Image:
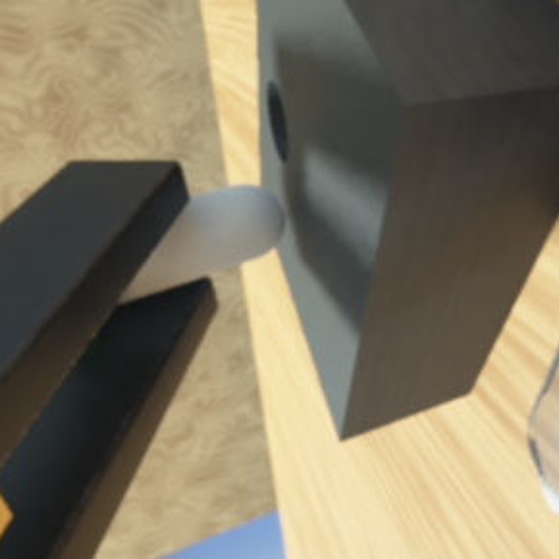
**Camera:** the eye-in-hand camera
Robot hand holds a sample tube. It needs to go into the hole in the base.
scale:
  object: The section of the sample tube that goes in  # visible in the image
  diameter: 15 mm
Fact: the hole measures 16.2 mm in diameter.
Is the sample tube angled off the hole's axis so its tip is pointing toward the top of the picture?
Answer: Yes
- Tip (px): (282, 211)
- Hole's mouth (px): (277, 122)
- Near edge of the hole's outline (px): (285, 118)
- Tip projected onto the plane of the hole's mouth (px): (290, 209)
